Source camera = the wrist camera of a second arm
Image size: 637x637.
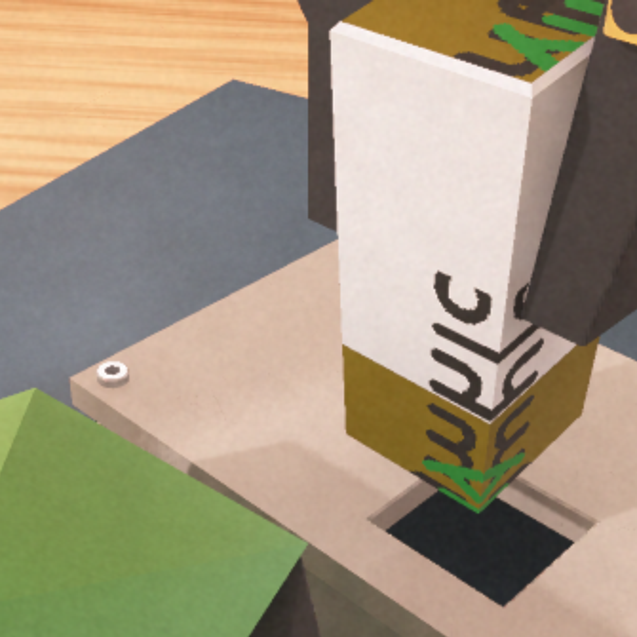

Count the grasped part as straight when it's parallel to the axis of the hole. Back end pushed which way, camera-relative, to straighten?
Away from the camera.
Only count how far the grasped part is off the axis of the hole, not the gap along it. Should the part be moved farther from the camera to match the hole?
No
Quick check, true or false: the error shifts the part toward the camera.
False
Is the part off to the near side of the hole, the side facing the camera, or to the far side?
far
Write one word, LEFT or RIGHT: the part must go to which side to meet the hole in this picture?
RIGHT
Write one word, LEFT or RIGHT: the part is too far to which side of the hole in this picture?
LEFT
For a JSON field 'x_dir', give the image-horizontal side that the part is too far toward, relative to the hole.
left
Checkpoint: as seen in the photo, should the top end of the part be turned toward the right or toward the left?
right
